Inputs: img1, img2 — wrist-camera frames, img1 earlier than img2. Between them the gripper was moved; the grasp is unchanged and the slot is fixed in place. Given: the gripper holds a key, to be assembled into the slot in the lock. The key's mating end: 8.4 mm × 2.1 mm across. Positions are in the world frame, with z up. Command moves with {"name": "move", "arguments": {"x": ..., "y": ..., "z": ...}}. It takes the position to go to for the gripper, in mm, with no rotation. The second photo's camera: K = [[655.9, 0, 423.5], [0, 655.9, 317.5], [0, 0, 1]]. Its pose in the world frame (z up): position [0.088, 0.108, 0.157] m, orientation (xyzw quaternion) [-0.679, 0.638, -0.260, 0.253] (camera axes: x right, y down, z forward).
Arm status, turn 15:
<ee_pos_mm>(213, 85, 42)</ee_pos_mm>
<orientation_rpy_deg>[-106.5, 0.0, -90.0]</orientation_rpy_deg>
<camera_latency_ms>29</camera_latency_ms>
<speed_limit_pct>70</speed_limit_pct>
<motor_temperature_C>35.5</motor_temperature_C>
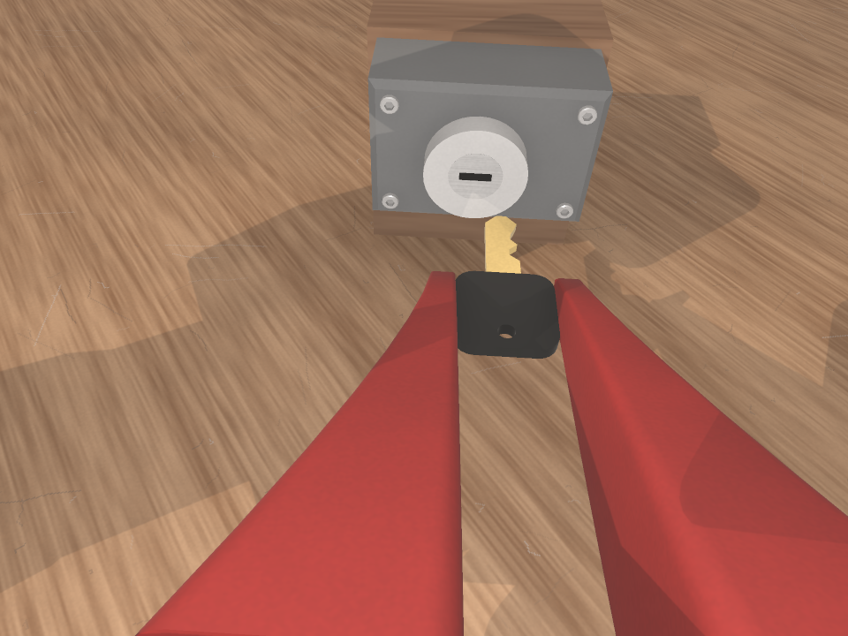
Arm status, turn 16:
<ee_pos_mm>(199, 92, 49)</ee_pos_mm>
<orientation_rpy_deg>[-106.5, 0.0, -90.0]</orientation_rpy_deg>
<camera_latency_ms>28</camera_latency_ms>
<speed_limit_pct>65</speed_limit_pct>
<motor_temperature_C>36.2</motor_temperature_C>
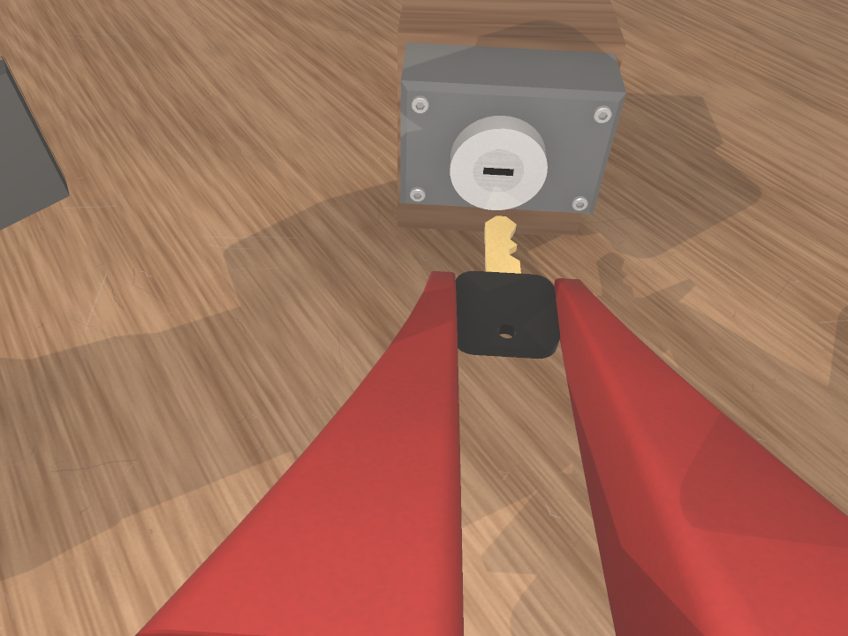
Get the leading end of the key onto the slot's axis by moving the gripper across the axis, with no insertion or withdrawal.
{"name": "move", "arguments": {"x": 199, "y": 92, "z": 49}}
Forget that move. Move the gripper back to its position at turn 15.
{"name": "move", "arguments": {"x": 213, "y": 85, "z": 42}}
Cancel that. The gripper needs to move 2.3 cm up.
{"name": "move", "arguments": {"x": 199, "y": 92, "z": 72}}
